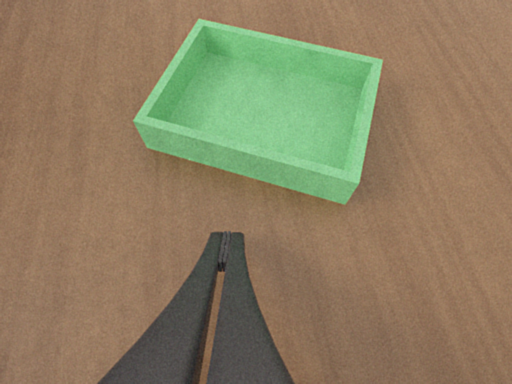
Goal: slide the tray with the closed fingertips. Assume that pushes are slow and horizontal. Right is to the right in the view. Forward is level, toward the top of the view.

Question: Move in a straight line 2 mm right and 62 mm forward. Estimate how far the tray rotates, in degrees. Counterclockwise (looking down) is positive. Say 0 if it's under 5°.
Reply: -12

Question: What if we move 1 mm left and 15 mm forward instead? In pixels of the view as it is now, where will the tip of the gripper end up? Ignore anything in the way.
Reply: (227, 198)

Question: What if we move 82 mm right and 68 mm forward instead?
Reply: (406, 99)
